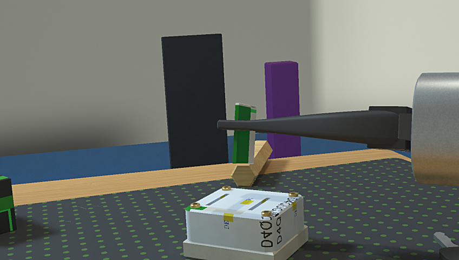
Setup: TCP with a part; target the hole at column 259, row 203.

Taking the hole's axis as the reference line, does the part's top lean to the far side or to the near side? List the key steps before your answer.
If it were straight, the part would be seen about 77° from end-on
It's seen about 89° from end-on
Its top leans 89 - 77 = 12° to the far side, so its lower end points to the near side
Answer: Far side
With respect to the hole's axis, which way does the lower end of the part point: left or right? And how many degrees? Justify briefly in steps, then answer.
Lower end at (243, 163)
30 mm back along its center line: (246, 108)
If it were straight, that would be at (240, 108)
The difference has a component of 5.3 px right
At about 1.86 px/mm, that's 5.3 / 1.86 = 2.8 mm
Its top leans asin(2.8 / 30) = 5° that way, so its lower end points left
Answer: 5° left
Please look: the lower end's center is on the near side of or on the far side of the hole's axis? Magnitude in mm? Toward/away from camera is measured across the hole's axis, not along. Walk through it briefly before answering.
Lower end at (243, 163), hole at (259, 203)
Gap along the axis ≈ 24.8 mm
Pushed straight in, it lands at (245, 207)
Its miss has a component of 3.2 px to the near side
Scale that way ≈ 0.54 px/mm
Offset = 3.2 / 0.54 = 5.9 mm
Answer: 5.9 mm to the near side
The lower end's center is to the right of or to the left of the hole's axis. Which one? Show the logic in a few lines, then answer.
Lower end at (243, 163), hole at (259, 203)
Gap along the axis ≈ 24.8 mm
Pushed straight in, it lands at (245, 207)
Its miss has a component of 14.2 px left
Scale that way ≈ 1.81 px/mm
Offset = 14.2 / 1.81 = 7.8 mm
Answer: Left
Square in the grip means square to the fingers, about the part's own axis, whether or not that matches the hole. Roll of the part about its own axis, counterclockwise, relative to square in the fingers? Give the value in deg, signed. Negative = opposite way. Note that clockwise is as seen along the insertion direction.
5
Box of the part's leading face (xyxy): [232, 163, 253, 163]
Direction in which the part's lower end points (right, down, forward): [-0.05, 1.00, -0.03]
